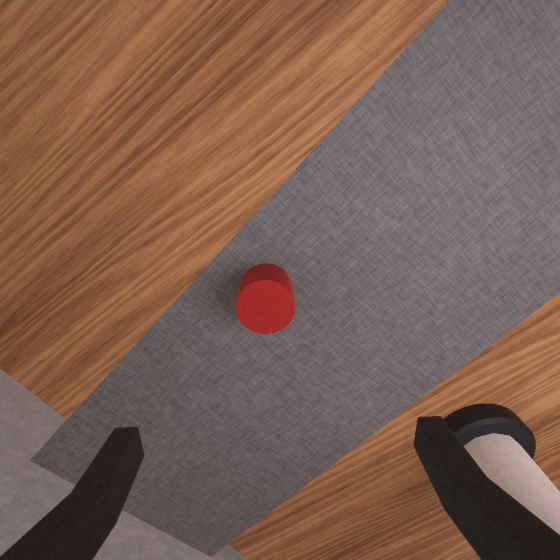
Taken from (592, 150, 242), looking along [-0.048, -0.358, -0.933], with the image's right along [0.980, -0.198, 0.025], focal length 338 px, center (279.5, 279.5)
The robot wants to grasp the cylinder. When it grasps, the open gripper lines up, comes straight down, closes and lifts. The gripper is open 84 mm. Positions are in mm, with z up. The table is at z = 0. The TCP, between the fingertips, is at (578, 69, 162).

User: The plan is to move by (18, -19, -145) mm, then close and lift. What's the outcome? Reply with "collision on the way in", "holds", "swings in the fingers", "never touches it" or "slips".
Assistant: collision on the way in

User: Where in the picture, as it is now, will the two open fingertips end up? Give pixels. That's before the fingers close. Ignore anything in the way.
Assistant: (246, 294) and (362, 291)

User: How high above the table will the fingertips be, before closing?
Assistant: 18 mm

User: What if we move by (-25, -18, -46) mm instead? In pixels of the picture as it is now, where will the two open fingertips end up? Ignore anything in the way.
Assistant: (139, 397) and (323, 391)

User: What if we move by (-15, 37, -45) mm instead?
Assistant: (112, 286) and (326, 280)

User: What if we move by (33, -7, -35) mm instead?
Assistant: (256, 372) and (462, 365)

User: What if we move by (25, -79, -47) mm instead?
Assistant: (274, 472) and (436, 466)

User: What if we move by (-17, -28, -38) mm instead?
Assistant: (156, 425) and (346, 418)

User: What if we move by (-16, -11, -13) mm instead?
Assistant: (122, 444) and (359, 435)

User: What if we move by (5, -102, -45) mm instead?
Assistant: (244, 514) and (401, 508)

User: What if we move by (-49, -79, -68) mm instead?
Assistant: (149, 463) and (293, 457)
